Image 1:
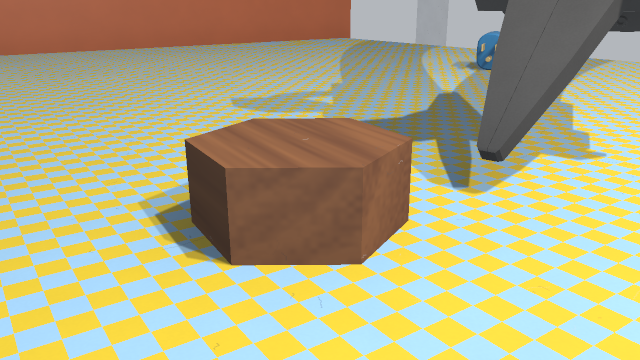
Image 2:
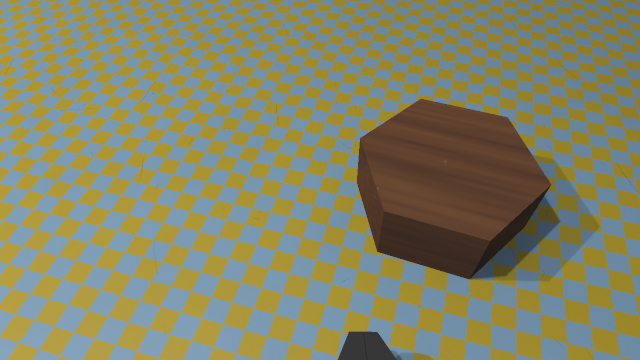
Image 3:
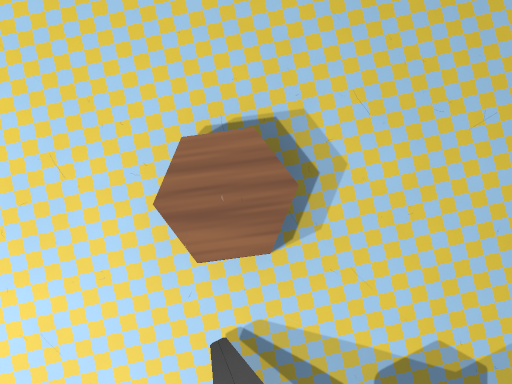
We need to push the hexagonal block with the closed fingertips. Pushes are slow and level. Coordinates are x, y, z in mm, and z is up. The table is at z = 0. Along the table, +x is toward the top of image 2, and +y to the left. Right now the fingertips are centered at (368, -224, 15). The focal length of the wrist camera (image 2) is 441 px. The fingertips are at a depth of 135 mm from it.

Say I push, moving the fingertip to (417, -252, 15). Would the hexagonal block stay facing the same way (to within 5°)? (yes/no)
yes

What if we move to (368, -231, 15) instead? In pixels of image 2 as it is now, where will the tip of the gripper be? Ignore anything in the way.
(387, 339)

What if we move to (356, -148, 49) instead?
(47, 344)
